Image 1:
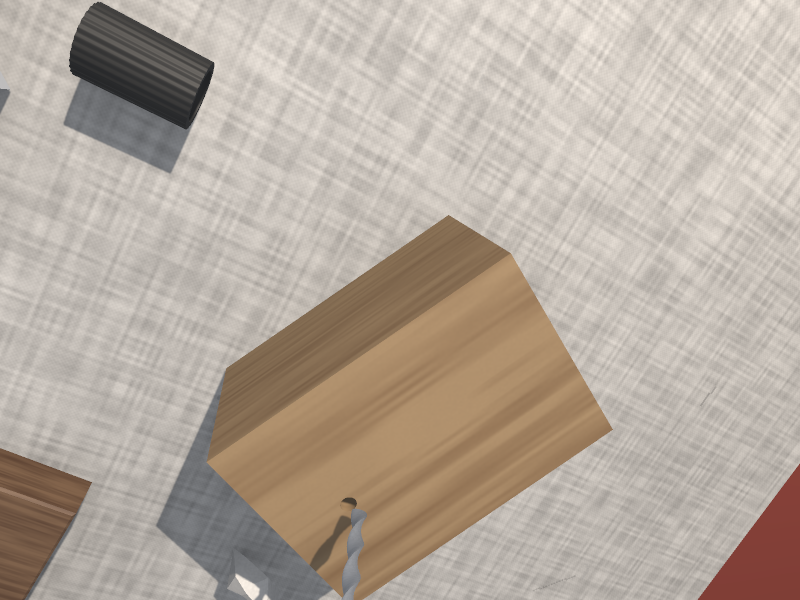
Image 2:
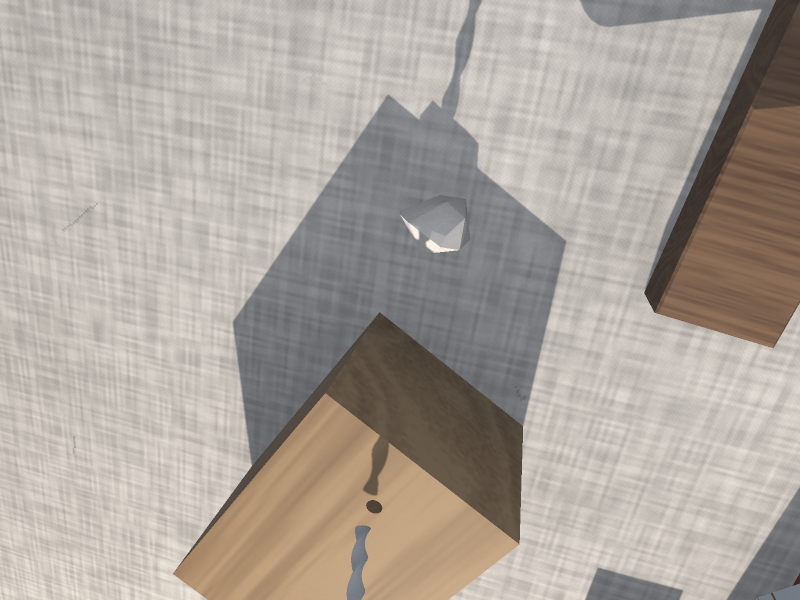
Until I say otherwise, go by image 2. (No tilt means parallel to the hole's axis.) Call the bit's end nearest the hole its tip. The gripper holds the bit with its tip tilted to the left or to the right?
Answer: The tip is tilted to the left.
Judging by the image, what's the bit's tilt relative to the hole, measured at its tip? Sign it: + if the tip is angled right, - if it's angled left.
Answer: -10°
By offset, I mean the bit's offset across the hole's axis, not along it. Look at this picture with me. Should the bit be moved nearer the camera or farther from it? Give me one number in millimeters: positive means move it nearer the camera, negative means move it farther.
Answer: +2.1 mm
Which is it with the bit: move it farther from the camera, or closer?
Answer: Move it closer to the camera, 2.1 mm.
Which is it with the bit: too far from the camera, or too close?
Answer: Too far from the camera, 2.1 mm.
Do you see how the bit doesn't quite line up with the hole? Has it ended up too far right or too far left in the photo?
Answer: It's ended up too far left.
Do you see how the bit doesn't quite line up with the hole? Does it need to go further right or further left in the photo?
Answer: It needs to go further right.
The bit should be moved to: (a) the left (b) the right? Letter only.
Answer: b
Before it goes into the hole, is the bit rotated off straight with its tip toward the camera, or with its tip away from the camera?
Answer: It's rotated with its tip away from the camera.
